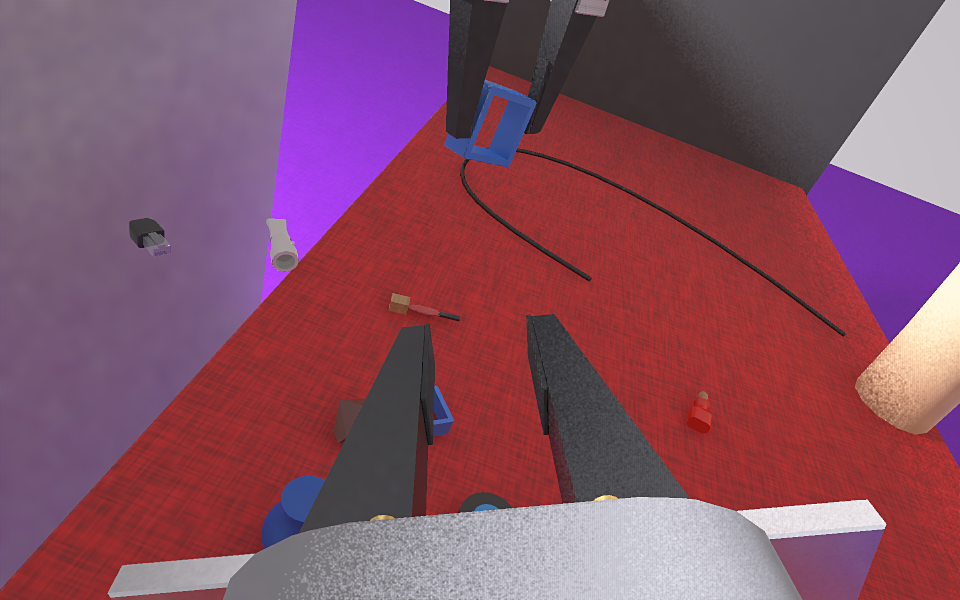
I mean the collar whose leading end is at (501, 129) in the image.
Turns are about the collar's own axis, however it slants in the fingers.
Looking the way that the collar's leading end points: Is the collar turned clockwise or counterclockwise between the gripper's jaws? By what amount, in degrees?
counterclockwise, 13°

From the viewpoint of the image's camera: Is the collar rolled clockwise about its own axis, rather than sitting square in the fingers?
yes

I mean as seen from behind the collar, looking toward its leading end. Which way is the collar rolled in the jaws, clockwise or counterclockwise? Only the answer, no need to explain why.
counterclockwise

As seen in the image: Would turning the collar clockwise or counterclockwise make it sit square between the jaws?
counterclockwise

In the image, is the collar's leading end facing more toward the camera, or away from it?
toward
